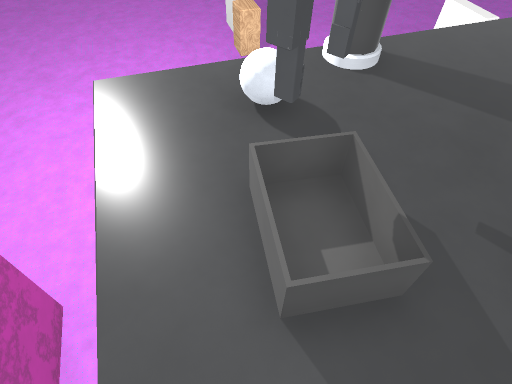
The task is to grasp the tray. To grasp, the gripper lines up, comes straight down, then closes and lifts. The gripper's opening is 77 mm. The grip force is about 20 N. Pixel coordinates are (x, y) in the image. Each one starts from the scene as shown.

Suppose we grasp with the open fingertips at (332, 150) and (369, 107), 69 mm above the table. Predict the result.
The fingers miss it, and close on air.

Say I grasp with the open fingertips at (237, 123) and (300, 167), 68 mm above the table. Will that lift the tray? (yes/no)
no

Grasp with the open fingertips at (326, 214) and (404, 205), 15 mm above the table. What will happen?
It's held firmly, and lifts cleanly.

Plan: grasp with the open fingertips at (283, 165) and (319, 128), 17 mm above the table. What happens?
A finger hits the tray on the way in.
